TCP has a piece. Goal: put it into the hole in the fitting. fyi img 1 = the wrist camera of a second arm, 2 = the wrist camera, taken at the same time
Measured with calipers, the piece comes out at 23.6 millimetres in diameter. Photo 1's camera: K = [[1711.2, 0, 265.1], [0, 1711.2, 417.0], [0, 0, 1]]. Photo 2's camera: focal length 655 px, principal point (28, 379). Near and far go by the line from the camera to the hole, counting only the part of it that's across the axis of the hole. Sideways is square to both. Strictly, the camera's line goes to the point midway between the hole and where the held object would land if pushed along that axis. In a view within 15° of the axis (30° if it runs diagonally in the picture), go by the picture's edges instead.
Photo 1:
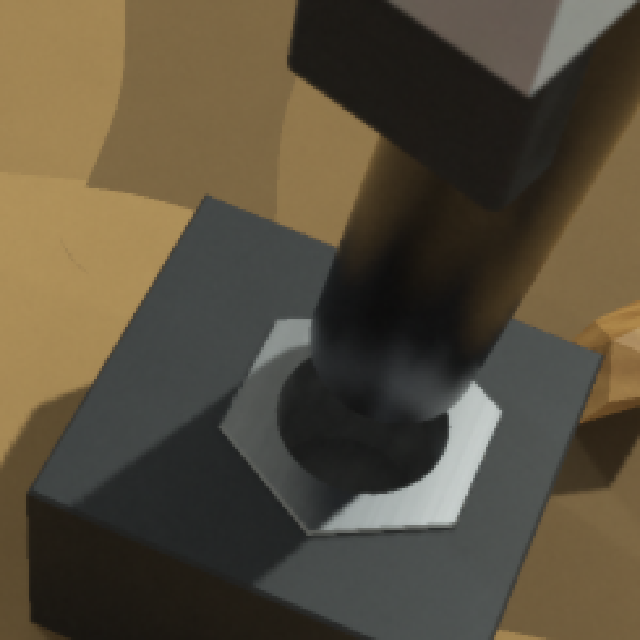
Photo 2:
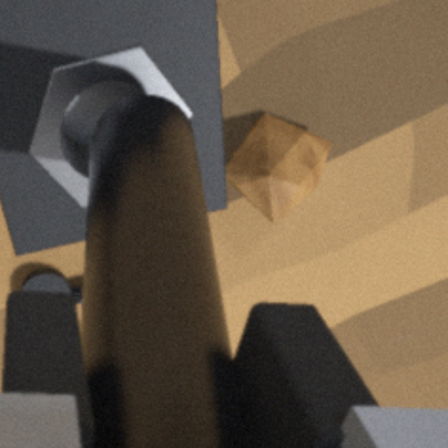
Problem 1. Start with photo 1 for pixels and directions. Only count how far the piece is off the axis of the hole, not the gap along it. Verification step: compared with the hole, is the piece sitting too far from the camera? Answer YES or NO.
YES

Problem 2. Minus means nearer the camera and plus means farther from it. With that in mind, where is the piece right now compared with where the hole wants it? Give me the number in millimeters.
+6.0 mm

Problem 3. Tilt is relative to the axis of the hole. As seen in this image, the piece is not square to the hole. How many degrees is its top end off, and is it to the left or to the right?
4 degrees, to the right

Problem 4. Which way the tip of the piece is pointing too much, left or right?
It points too much to the left.

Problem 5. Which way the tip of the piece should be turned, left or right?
It should be turned to the right.

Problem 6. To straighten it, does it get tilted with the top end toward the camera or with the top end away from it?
Top away

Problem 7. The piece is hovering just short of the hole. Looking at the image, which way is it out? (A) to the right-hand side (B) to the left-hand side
A

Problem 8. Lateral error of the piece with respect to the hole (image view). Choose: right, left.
Right
